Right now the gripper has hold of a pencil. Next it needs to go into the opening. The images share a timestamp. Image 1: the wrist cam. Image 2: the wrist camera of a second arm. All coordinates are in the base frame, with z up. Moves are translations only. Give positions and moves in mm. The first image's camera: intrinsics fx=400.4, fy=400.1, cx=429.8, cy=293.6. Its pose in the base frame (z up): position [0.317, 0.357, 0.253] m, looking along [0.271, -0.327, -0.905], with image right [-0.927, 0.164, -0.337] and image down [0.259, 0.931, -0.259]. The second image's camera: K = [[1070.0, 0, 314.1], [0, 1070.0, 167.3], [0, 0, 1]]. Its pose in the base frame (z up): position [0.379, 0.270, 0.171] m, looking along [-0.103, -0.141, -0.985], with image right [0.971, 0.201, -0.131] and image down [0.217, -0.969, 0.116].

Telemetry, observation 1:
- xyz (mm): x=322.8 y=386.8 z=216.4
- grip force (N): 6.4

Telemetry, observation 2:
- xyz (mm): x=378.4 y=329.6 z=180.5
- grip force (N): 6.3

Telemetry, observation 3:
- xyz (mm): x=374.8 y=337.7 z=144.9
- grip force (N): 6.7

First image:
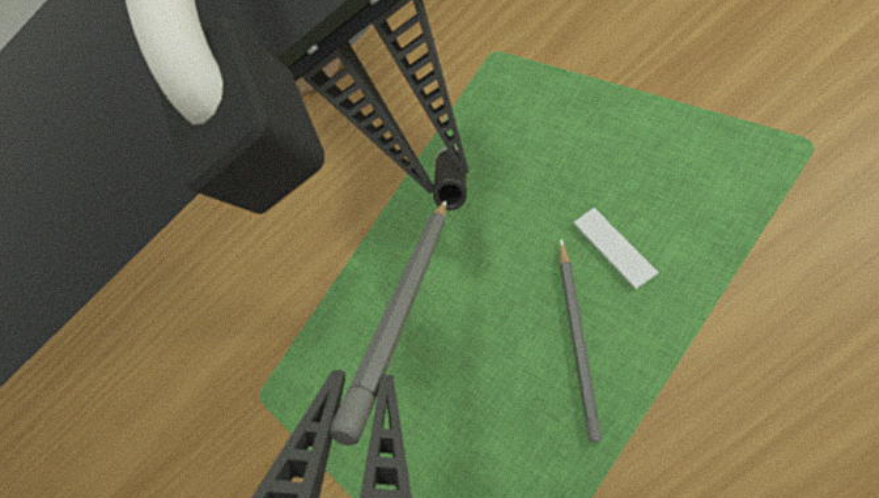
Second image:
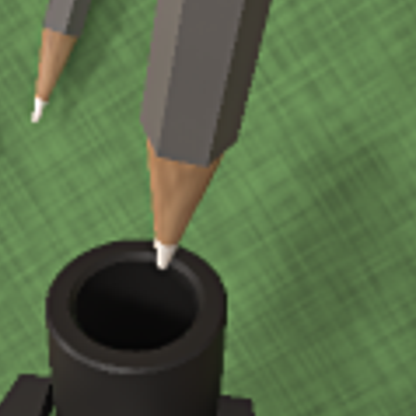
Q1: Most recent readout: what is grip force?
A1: 6.7 N

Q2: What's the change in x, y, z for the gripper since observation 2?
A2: x=-3.6 y=8.1 z=-35.6

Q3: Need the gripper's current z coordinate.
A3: 144.9
